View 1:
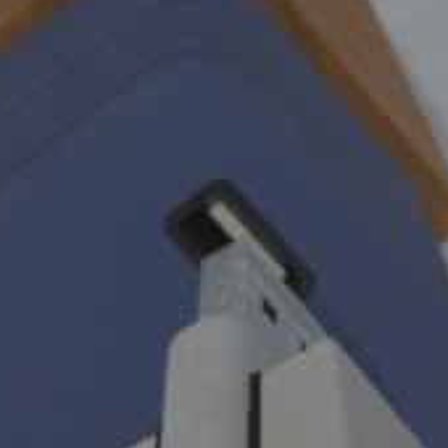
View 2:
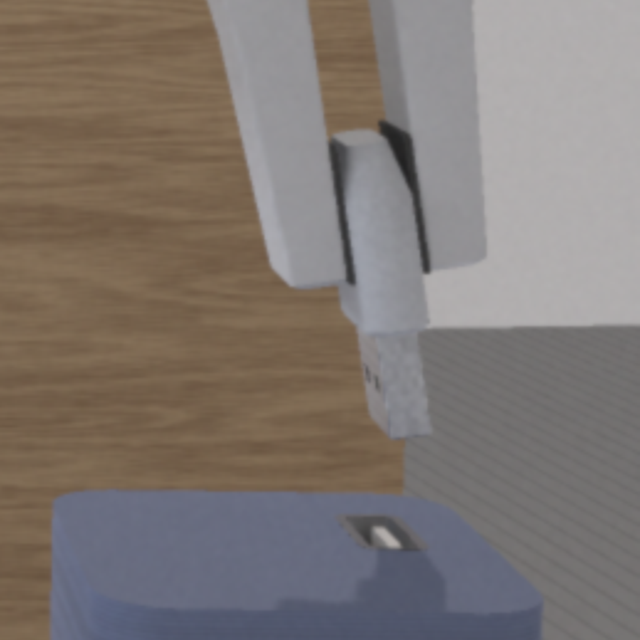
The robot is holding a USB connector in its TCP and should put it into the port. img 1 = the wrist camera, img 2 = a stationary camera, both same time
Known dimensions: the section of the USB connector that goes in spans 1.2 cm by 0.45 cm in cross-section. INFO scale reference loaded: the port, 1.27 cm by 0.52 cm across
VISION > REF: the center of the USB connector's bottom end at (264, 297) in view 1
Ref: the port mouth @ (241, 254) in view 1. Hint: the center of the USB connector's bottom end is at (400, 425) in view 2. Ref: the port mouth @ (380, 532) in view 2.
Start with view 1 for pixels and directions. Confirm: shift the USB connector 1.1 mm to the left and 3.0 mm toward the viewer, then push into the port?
Not yet. That move goes the wrong way. Tilt the USB connector's back end 8.6° to the right and 4.1° toward the viewer, pivoting on its tip. Twist it 2.3° anticlockwise, as seen from its back end. Move the USB connector 1.1 mm to the left and 3.0 mm away from the viewer. Then guide it straight in.
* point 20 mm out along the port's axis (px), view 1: (272, 398)
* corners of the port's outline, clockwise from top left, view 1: (173, 224), (220, 188), (307, 284), (261, 319)
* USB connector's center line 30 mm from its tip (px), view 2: (361, 159)
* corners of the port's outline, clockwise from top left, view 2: (343, 516), (390, 517), (419, 547), (370, 547)
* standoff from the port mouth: 11.5 mm
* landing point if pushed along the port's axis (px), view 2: (397, 527)
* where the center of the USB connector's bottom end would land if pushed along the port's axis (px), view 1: (247, 222)
